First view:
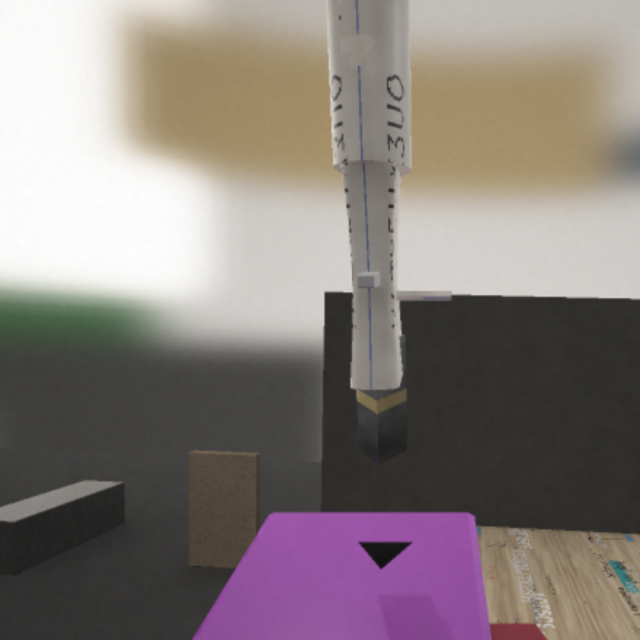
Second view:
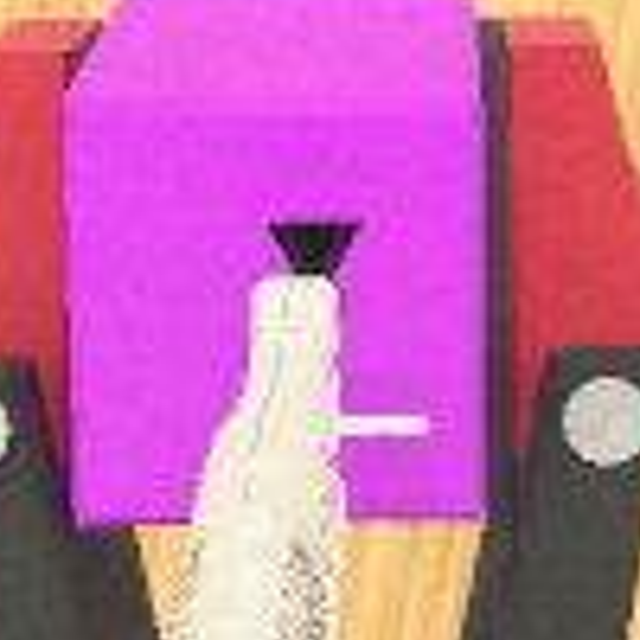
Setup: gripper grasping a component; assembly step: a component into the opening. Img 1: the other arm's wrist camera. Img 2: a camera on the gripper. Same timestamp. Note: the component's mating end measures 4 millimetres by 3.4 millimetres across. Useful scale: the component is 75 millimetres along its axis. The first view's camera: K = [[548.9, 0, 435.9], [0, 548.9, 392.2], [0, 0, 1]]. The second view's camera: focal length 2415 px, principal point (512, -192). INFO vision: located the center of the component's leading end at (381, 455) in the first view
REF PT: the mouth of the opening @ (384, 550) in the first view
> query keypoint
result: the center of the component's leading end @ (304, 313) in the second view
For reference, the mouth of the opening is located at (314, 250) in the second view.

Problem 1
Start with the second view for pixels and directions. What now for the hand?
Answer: It's lined up and straight, so guide it straight in.
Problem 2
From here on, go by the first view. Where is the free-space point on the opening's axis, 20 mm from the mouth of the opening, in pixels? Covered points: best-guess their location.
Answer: (377, 312)
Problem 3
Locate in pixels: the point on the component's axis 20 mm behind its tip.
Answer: (374, 190)
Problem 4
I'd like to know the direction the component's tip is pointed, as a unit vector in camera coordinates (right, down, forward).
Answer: [0.00, 0.96, 0.26]
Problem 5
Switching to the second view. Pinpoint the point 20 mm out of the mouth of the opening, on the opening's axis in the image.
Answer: (289, 414)
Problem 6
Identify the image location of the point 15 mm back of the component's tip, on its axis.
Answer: (283, 450)
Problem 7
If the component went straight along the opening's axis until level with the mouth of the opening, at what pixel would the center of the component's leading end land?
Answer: (314, 250)
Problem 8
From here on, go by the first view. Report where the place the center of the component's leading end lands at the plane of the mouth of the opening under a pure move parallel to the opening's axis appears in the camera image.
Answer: (384, 550)
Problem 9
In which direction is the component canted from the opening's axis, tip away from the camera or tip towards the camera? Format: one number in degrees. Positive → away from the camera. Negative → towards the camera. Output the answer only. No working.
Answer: 0
